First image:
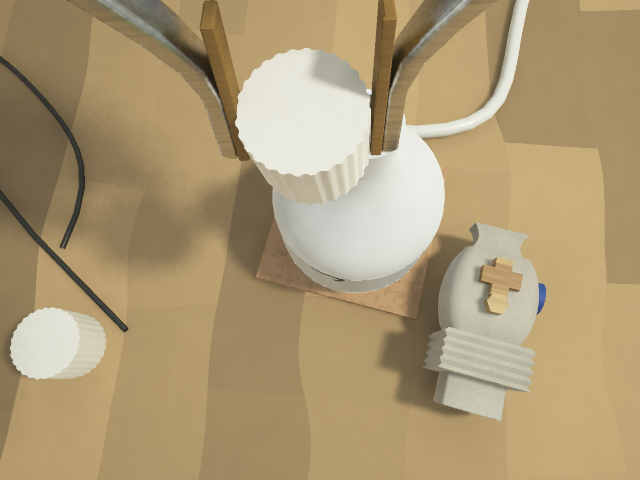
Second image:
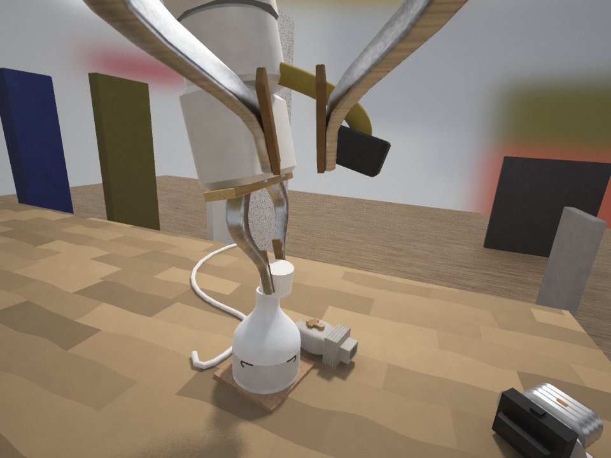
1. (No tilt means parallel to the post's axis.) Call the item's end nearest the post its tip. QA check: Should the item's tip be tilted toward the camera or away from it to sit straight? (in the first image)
The tip should be tilted 5° toward the camera.

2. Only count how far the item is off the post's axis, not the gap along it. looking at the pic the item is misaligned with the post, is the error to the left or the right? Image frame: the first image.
to the left

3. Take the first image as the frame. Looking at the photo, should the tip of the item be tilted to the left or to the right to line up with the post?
To the left.

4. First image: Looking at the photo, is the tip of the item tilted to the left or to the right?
To the right.

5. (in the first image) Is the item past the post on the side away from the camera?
No
